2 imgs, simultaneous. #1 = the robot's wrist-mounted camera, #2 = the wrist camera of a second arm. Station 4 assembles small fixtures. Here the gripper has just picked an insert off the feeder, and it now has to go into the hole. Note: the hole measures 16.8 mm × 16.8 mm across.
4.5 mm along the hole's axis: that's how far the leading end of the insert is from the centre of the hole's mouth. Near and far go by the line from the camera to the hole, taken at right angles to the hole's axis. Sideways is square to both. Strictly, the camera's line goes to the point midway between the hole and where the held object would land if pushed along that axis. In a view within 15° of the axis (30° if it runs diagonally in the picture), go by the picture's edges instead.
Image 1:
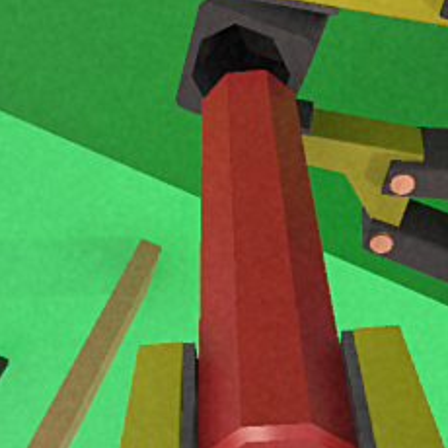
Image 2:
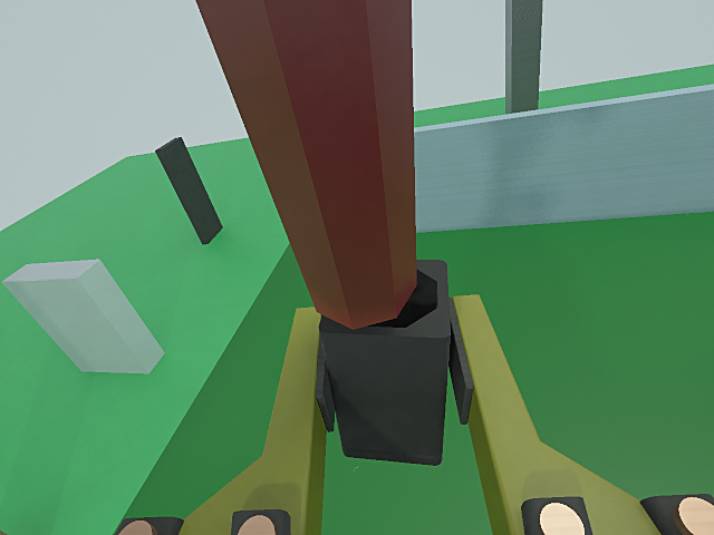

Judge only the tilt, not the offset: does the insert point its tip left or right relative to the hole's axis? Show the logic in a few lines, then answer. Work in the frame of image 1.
Tip at (248, 111)
50 mm back along its center line: (265, 314)
If it were straight, that would be at (154, 281)
The difference has a component of 112.3 px right
At about 8.06 px/mm, that's 112.3 / 8.06 = 13.9 mm
Its back end leans asin(13.9 / 50) = 16° that way, so its tip points left
So: Left
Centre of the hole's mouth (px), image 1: (239, 75)
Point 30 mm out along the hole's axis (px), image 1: (190, 154)
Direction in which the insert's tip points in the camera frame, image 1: [-0.01, -0.69, 0.72]
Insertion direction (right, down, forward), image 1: [0.27, -0.61, 0.75]
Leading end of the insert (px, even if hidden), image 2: (362, 285)
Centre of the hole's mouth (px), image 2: (387, 292)
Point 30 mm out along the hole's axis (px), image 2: (377, 111)
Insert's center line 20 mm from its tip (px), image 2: (343, 189)
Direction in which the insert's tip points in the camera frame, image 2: [0.13, 0.61, 0.78]
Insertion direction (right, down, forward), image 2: [0.09, 0.81, 0.58]
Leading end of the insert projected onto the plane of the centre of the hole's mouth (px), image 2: (364, 307)
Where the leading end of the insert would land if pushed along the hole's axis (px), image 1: (254, 100)
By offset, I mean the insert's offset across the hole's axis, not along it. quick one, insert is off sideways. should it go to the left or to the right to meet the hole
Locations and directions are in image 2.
to the right
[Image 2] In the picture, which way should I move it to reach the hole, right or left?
right
